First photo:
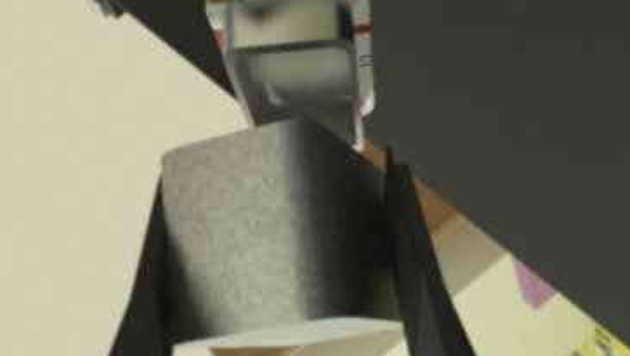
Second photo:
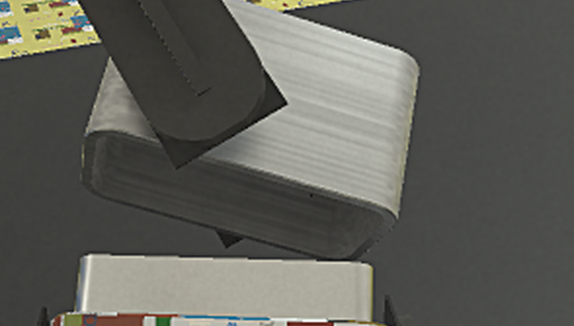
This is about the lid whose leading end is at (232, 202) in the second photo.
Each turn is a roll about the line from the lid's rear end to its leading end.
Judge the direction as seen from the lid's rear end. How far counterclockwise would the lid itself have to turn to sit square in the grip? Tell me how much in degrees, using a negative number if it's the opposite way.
-22
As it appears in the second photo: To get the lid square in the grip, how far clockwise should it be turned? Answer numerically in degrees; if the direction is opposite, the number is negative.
-22
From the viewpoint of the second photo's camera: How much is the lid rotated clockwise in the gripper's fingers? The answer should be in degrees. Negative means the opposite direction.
22
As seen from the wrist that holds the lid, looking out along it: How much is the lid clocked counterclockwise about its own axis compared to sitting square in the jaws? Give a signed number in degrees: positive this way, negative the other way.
22
